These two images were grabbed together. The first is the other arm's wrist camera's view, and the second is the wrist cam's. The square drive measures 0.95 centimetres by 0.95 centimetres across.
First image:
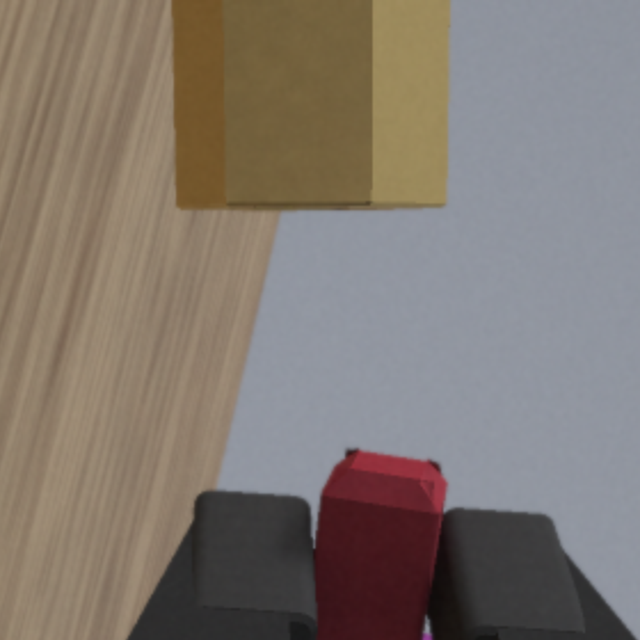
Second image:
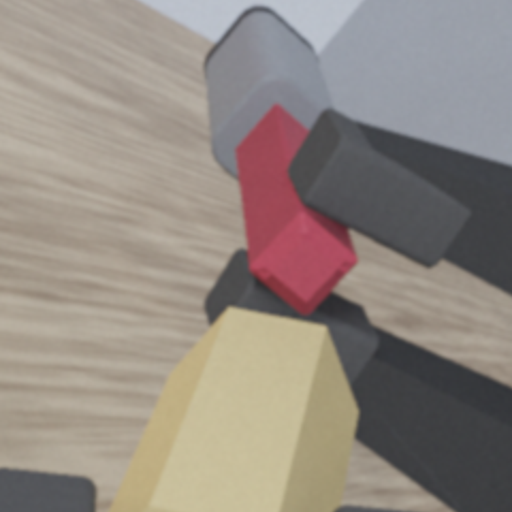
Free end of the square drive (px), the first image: [389, 464]
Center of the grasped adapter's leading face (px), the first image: [310, 208]
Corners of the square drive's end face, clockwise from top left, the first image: [347, 444], [440, 459], [433, 485], [335, 469]
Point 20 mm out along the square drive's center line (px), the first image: [425, 212]
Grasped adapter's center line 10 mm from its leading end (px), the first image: [309, 72]
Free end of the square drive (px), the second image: [305, 270]
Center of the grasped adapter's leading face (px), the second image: [264, 391]
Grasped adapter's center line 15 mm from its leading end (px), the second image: [243, 456]
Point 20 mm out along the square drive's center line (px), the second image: [319, 336]
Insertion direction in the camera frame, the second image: [0.01, -0.50, 0.87]
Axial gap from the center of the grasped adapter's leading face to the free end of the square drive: 19.1 mm
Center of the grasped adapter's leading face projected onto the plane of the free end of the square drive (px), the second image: [255, 323]
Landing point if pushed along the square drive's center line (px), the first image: [282, 448]
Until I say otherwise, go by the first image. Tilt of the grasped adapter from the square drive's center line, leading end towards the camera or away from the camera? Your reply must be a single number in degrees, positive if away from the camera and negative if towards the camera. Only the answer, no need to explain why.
-8
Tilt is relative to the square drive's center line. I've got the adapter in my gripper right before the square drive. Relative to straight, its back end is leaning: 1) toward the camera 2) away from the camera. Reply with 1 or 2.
2
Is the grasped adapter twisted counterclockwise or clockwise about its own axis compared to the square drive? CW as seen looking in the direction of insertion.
Counterclockwise
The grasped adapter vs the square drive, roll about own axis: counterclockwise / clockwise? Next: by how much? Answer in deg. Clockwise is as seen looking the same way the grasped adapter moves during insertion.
33° counterclockwise
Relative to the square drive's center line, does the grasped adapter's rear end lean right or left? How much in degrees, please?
7° left
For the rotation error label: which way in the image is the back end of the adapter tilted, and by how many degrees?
Left, 7°
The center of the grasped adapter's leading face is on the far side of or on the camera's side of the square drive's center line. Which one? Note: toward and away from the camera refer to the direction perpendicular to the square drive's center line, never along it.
Far side
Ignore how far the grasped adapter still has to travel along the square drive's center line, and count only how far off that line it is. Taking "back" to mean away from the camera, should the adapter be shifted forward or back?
forward
